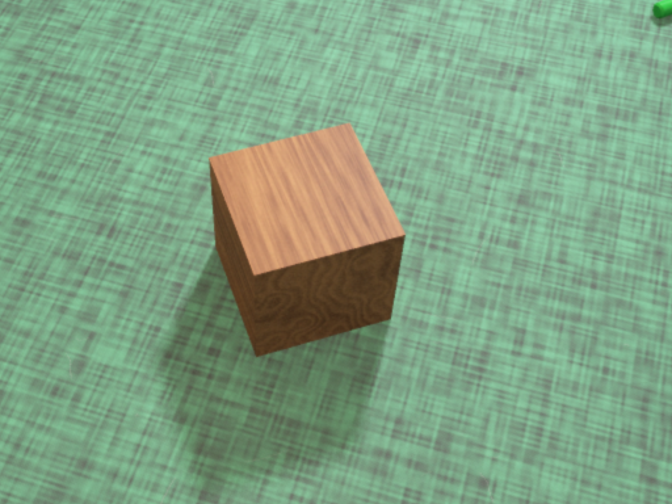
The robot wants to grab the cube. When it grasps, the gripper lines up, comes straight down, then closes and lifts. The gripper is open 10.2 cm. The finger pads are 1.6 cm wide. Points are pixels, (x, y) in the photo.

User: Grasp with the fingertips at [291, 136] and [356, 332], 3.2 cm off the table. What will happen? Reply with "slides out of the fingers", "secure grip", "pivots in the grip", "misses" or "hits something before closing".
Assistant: secure grip
